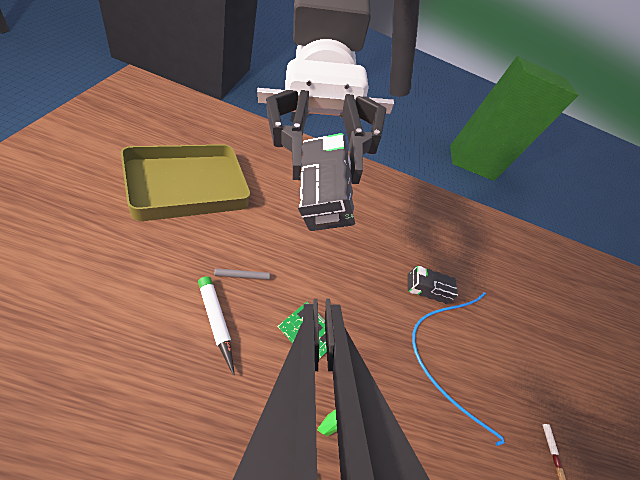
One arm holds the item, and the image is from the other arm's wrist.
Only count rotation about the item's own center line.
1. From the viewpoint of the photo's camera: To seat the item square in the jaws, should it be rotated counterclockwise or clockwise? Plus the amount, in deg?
clockwise, 19.4°
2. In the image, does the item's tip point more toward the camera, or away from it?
toward
